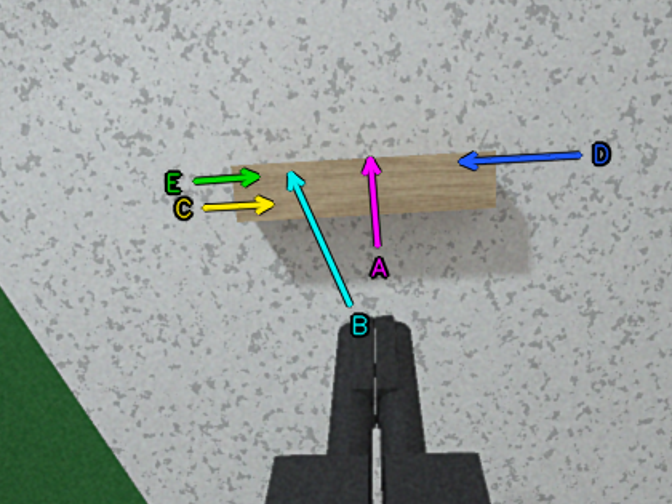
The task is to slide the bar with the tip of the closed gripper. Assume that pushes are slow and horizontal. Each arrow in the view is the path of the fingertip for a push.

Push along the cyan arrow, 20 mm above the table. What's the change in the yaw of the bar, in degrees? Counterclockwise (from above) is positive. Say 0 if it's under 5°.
-25
